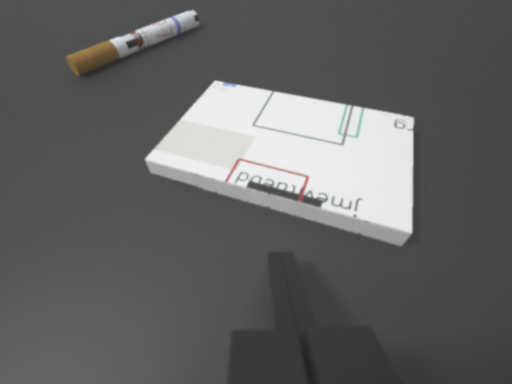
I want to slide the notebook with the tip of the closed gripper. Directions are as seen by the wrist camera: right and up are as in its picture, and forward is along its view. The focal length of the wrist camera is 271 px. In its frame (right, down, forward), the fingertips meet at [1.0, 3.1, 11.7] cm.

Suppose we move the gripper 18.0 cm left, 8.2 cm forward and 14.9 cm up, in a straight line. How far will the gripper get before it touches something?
All the way

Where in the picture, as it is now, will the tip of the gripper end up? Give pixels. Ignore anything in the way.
[25, 31]
